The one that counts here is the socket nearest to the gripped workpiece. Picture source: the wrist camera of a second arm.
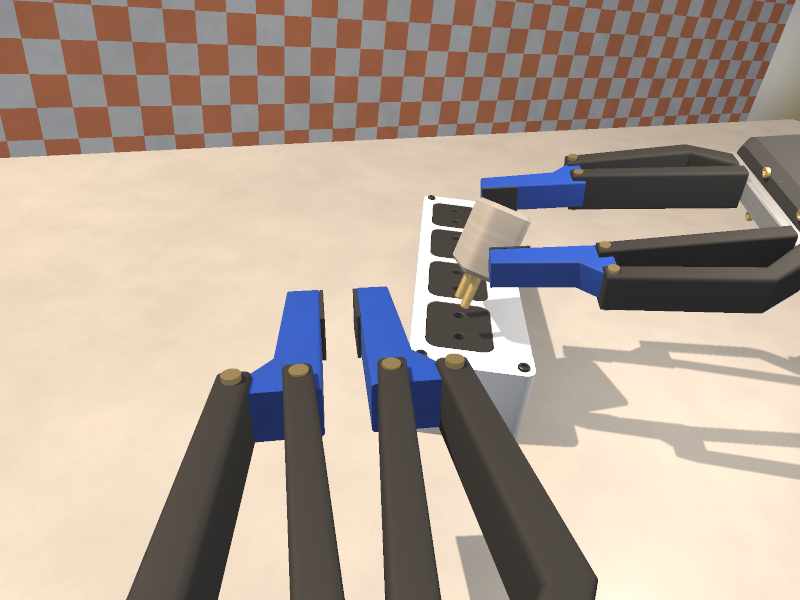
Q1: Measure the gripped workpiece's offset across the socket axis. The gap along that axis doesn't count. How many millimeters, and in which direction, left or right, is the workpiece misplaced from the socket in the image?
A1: 1 mm, left
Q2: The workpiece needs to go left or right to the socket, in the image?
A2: Right
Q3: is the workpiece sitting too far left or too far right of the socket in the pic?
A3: too far left
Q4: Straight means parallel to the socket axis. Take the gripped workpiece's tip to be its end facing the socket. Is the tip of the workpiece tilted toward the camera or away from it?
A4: toward
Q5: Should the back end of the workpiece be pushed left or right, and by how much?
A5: Left, 13°
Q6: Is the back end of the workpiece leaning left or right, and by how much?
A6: Right, 13°
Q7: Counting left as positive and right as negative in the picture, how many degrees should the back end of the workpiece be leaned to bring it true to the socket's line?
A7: 13°
